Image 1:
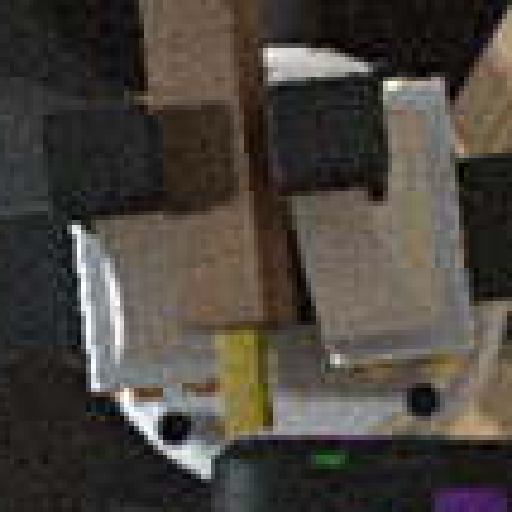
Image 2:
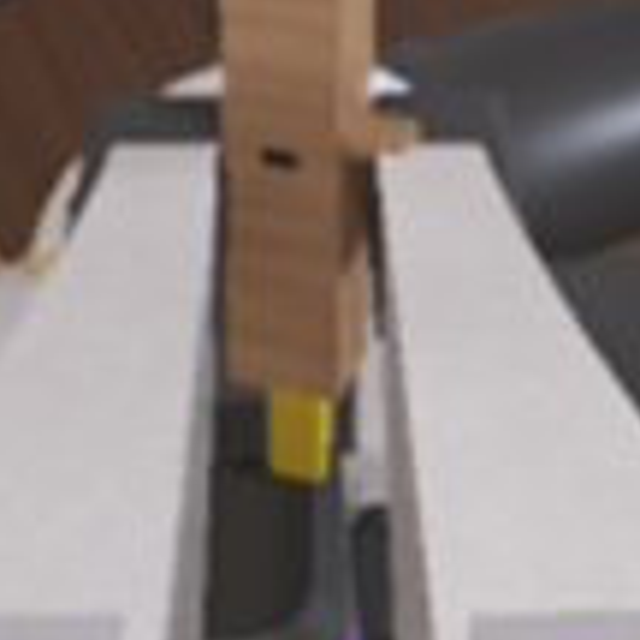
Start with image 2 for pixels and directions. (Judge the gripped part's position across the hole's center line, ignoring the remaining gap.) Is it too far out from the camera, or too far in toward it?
Too far in toward the camera, 2.4 mm.
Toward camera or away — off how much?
2.4 mm toward the camera.
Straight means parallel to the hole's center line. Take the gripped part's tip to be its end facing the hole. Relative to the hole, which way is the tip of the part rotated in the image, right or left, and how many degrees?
Left, 7 degrees
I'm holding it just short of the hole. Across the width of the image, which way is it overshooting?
To the right.
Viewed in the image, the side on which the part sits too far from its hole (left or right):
Right
